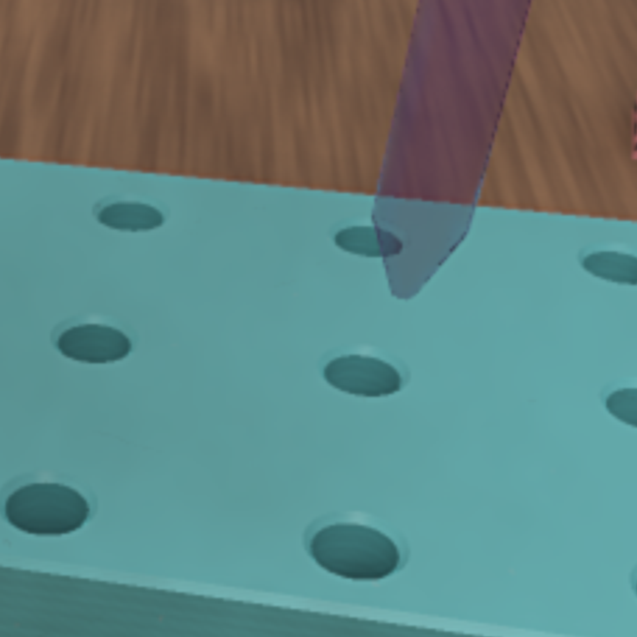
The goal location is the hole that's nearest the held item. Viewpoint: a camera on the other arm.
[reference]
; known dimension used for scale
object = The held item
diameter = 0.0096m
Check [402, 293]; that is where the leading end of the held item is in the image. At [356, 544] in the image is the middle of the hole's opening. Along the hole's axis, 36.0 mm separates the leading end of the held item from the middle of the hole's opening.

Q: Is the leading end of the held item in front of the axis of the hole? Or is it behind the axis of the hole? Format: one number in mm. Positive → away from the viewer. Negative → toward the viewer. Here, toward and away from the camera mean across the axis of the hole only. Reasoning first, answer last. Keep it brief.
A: Tip at [402, 293], hole at [356, 544]
Gap along the axis ≈ 36.0 mm
Pushed straight in, it lands at [349, 554]
Its miss has a component of 10.5 px toward the viewer
Scale that way ≈ 5.39 px/mm
Offset = 10.5 / 5.39 = 1.9 mm
Answer: -1.9
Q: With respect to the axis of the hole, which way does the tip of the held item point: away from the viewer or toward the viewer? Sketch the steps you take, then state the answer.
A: Tip at [402, 293]
20 mm back along its center line: [446, 116]
If it were straight, that would be at [439, 112]
The difference has a component of 2.6 px toward the viewer
At about 4.5 px/mm, that's 2.6 / 4.5 = 0.6 mm
Its top leans asin(0.6 / 20) = 2° that way, so its tip points away from the viewer
Answer: away
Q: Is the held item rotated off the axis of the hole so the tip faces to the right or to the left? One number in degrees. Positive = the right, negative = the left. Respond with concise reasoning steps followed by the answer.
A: Tip at [402, 293]
20 mm back along its center line: [446, 116]
If it were straight, that would be at [439, 112]
The difference has a component of 7.1 px to the right
At about 10.86 px/mm, that's 7.1 / 10.86 = 0.7 mm
Its top leans asin(0.7 / 20) = 2° that way, so its tip points to the left
Answer: -2
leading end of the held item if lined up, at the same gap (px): [409, 284]
